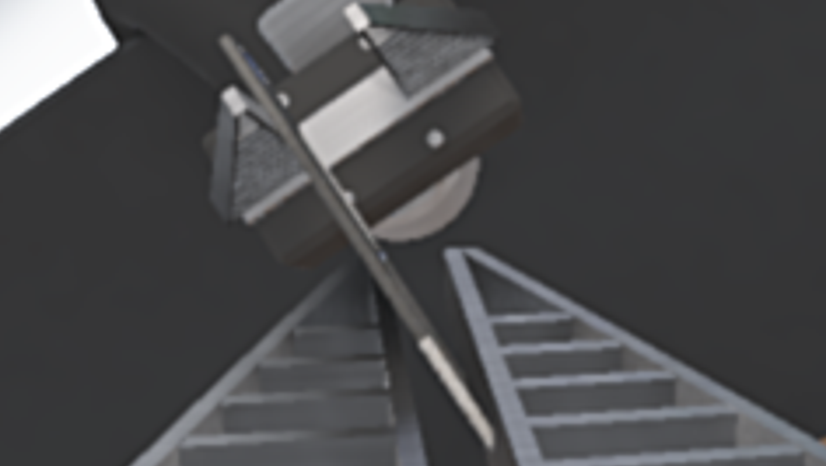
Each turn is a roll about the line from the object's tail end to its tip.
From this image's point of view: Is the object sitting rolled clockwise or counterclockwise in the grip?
counterclockwise
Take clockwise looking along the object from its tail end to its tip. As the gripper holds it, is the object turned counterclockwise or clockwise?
counterclockwise
